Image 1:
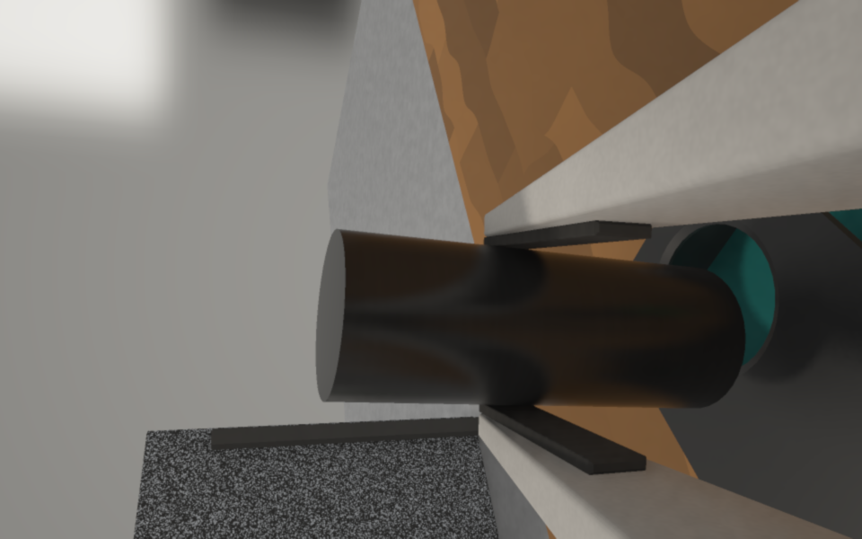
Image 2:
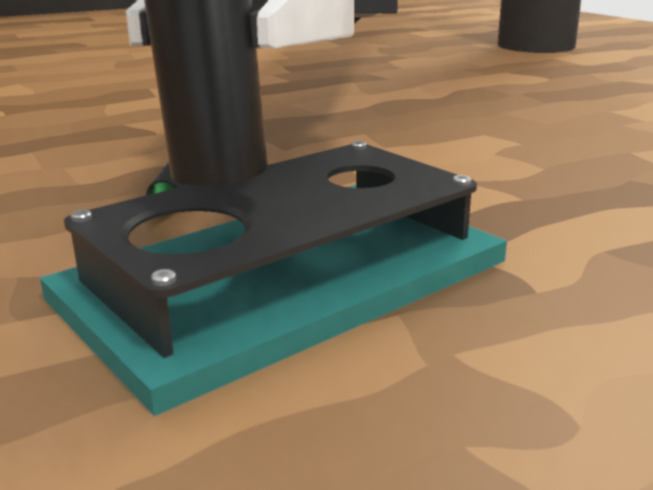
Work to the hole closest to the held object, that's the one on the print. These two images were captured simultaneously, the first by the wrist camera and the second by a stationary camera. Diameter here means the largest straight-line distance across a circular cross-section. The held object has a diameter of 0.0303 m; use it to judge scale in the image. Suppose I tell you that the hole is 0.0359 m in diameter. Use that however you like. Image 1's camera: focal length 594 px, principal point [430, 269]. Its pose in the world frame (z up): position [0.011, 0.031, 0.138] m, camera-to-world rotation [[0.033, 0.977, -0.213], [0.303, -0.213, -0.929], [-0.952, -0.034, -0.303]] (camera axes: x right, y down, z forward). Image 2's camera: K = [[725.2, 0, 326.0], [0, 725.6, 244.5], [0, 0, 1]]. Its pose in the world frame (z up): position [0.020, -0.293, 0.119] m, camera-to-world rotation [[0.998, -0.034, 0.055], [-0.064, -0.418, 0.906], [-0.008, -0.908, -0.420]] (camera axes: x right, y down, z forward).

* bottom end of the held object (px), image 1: [688, 337]
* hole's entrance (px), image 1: [708, 297]
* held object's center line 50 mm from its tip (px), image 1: [475, 323]
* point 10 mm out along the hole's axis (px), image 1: [673, 296]
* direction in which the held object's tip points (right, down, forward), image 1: [0.95, 0.09, 0.31]
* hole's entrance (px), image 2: [186, 226]
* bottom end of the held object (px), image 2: [219, 169]
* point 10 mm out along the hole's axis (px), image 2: [184, 196]
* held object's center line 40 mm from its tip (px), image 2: [203, 38]
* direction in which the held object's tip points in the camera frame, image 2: [0.06, 0.91, 0.41]
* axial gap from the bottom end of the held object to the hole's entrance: 15 mm
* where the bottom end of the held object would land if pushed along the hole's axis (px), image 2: [222, 214]
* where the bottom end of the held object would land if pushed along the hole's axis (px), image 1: [743, 337]

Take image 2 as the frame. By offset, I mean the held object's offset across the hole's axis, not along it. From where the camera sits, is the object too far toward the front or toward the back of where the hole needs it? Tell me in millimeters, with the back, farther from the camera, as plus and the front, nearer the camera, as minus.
+8 mm

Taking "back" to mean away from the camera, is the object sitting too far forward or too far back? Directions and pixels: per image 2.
too far back

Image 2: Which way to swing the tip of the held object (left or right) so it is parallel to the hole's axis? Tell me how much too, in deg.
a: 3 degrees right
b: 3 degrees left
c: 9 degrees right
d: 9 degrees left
b

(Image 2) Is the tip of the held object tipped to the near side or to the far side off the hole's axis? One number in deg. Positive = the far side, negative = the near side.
-1

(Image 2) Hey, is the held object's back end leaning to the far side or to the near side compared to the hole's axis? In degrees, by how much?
far side, 1 degree

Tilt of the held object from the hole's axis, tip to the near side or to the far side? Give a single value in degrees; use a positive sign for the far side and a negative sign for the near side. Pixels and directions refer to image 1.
1
